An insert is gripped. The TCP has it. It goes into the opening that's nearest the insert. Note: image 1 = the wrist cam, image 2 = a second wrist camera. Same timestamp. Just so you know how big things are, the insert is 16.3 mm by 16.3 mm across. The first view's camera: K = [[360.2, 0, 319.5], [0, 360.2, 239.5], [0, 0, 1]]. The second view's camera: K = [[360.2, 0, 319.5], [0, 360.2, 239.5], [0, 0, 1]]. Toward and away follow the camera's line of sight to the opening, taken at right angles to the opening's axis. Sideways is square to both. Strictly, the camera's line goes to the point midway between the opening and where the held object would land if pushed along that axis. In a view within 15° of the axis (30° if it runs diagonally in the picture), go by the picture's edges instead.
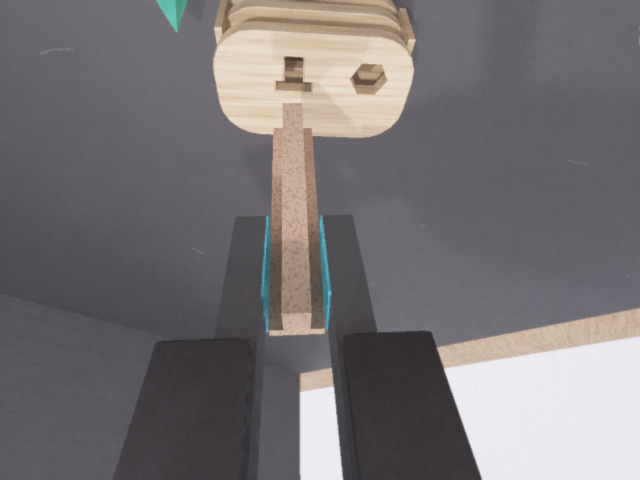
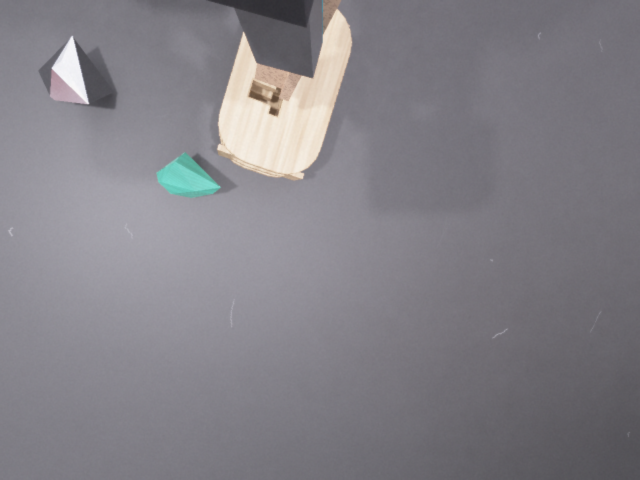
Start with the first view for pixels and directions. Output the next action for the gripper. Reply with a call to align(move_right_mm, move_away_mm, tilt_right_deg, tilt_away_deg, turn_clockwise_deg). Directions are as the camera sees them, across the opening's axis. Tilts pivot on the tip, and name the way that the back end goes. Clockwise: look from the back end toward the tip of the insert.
align(0.2, -0.4, -1, 2, 2)
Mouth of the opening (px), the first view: (293, 75)
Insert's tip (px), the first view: (292, 120)
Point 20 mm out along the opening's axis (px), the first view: (293, 103)
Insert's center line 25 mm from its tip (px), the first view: (293, 162)
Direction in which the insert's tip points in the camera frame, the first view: [-0.06, -0.83, 0.56]
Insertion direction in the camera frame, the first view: [-0.03, -0.84, 0.53]
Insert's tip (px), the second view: (275, 76)
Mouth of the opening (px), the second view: (267, 94)
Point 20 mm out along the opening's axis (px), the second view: (271, 82)
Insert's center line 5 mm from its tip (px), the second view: (276, 72)
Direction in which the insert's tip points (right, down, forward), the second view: [-0.23, -0.09, 0.97]
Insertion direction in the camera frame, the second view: [-0.25, -0.12, 0.96]
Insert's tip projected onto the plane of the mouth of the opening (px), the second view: (267, 95)
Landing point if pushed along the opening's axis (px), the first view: (293, 76)
